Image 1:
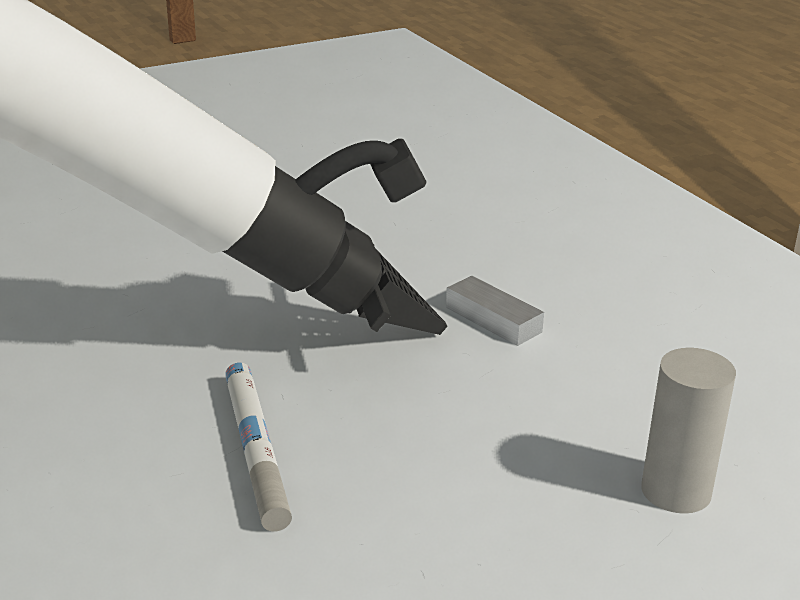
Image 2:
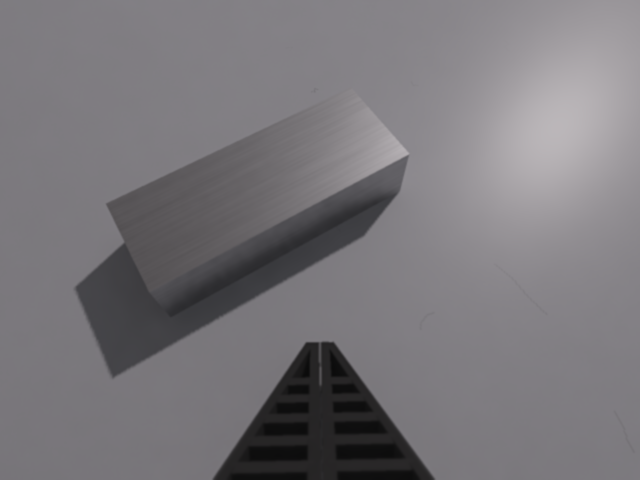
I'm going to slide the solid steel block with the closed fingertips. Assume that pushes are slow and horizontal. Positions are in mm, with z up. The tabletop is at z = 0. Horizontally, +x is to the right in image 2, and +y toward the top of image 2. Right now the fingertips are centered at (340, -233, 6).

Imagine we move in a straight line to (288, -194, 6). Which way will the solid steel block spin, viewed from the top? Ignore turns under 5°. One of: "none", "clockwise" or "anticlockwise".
clockwise

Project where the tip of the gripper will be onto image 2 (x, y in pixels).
(114, 202)

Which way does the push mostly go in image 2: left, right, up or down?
left
